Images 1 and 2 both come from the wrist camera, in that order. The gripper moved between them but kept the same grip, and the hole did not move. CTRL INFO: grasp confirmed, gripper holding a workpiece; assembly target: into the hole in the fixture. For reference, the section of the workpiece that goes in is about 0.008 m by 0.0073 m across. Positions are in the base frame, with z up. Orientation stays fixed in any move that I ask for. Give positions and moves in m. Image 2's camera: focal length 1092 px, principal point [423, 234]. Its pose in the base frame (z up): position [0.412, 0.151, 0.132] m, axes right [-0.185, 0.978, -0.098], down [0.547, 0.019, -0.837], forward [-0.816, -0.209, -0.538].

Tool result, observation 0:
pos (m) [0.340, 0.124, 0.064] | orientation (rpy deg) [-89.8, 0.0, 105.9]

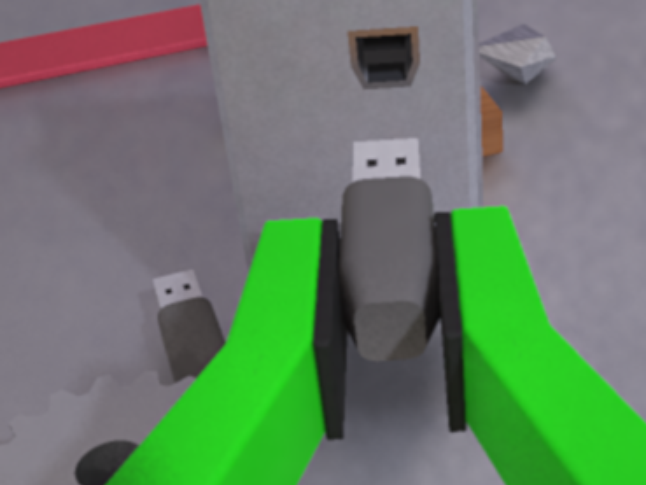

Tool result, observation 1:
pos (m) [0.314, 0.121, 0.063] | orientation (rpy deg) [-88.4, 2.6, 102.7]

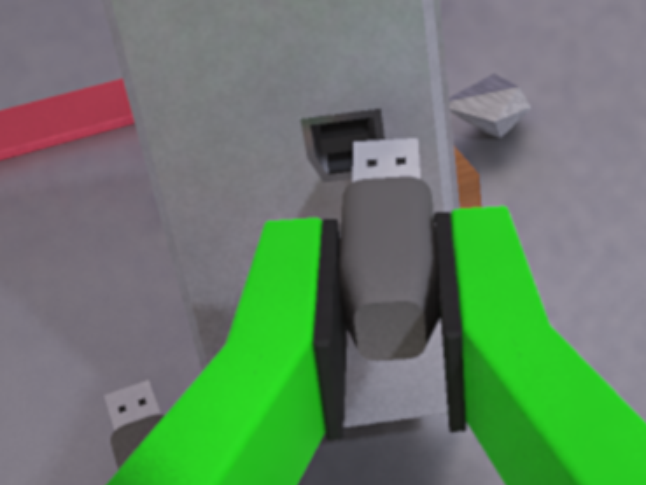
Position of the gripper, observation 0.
[0.340, 0.124, 0.064]
